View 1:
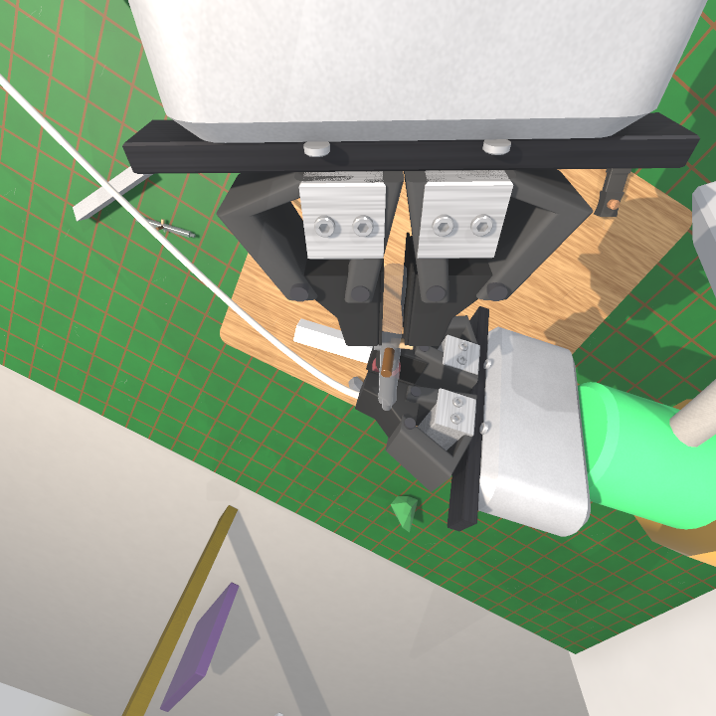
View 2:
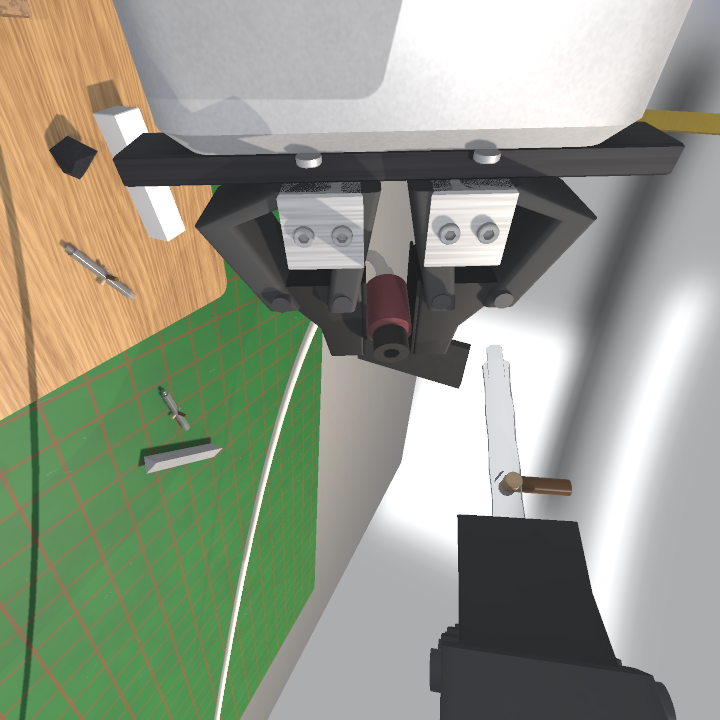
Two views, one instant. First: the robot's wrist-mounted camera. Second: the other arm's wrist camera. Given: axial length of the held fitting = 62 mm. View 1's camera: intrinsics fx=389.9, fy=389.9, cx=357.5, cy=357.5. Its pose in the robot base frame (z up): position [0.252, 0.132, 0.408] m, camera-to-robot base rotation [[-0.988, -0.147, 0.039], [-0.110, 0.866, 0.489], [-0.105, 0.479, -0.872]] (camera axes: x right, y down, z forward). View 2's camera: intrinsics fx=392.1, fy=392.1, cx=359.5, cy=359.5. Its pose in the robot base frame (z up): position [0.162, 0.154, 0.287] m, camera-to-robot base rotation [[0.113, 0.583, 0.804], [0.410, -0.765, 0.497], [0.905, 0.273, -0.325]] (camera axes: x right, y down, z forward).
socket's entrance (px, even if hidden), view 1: (387, 355)
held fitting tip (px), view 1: (386, 406)
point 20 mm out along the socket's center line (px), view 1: (389, 325)
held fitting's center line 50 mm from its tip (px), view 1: (392, 305)
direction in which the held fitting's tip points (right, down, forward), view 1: [0.02, 0.69, 0.73]
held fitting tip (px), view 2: (494, 348)
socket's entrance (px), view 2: (391, 353)
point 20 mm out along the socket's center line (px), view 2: (397, 423)
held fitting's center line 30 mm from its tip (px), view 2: (504, 465)
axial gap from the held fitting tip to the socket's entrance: 2.5 mm
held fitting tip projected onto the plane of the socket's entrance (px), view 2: (492, 340)
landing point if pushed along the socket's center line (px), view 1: (386, 409)
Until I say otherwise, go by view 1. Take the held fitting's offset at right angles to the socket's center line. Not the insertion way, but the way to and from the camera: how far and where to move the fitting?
26.2 mm farther from the camera
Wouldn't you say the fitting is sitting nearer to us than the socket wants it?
Yes
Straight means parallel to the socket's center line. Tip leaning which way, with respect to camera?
Toward the camera.
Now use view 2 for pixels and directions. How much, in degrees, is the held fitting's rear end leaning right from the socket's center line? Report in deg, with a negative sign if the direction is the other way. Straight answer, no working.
-8
